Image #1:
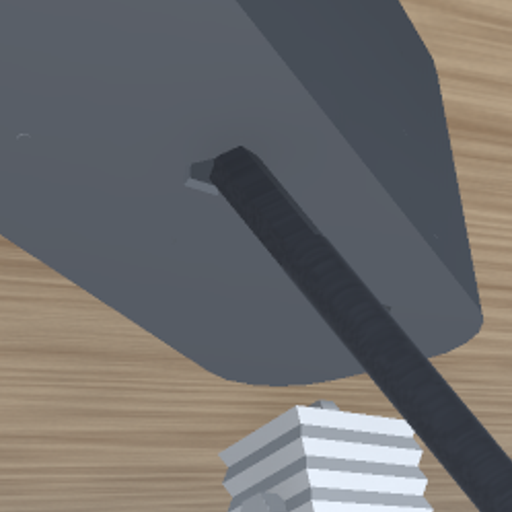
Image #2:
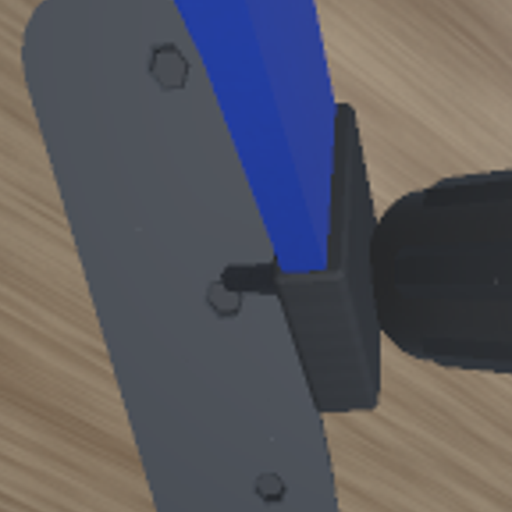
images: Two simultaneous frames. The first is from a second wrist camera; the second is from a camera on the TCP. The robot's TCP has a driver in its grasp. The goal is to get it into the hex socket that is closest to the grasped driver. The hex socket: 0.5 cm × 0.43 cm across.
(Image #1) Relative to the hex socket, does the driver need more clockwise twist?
No.
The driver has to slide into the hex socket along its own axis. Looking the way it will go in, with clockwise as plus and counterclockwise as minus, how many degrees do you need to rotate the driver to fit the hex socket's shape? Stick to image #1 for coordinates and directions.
-20°
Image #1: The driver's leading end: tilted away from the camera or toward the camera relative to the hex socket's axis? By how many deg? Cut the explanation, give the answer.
away, 13°
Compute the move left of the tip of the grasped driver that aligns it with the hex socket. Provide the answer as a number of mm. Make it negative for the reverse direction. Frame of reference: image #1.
0.9
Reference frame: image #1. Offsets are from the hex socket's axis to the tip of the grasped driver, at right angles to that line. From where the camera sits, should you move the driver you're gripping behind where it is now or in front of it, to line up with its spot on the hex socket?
Behind
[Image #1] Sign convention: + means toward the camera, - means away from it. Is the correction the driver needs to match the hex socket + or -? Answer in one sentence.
The correction is -.
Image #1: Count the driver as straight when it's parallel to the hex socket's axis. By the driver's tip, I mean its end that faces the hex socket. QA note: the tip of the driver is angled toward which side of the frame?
Left
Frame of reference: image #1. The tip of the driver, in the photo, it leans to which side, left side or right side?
left
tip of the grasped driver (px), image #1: x=231, y=164
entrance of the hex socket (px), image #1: x=220, y=176
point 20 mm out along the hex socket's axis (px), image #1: x=257, y=413
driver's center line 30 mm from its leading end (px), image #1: x=463, y=446
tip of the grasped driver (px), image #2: x=232, y=279
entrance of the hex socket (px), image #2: x=223, y=299
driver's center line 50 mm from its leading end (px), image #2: x=417, y=278
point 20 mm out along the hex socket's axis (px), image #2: x=215, y=317
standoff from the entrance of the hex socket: 0.9 mm
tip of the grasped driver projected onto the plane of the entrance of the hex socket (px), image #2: x=232, y=278
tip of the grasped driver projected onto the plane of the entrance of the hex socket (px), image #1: x=230, y=154
